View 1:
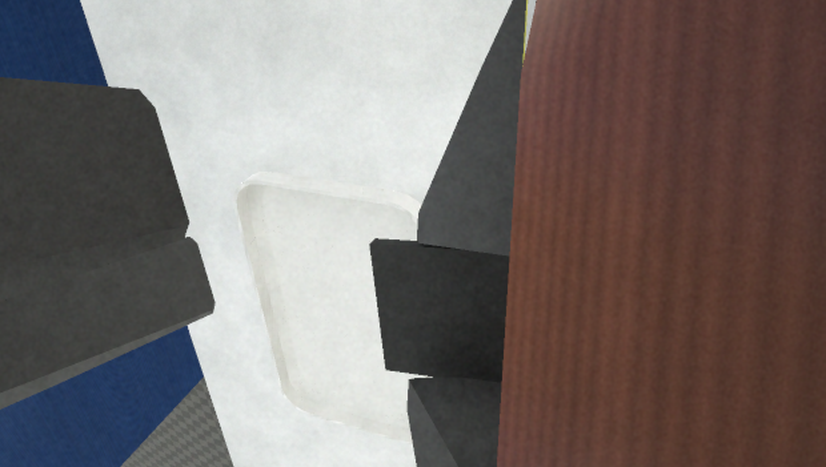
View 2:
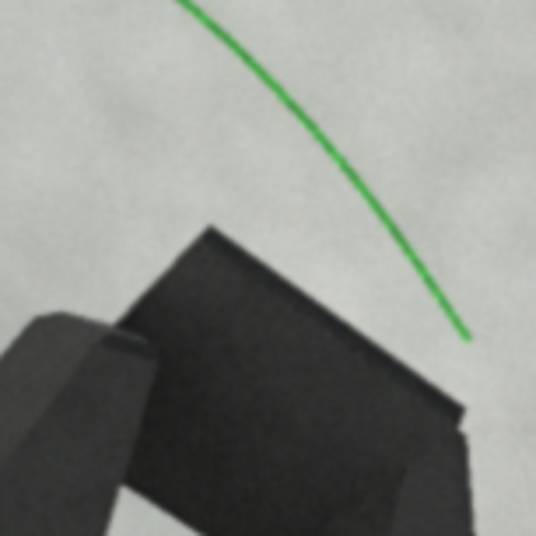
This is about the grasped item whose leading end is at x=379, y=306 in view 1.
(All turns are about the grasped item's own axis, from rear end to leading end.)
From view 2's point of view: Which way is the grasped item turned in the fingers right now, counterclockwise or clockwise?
clockwise
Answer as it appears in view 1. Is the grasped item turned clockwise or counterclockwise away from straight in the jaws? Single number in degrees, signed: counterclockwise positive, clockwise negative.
+24
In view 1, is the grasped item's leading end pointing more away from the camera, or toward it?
away
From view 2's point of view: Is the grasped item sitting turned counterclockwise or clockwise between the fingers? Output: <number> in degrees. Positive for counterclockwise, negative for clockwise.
-24
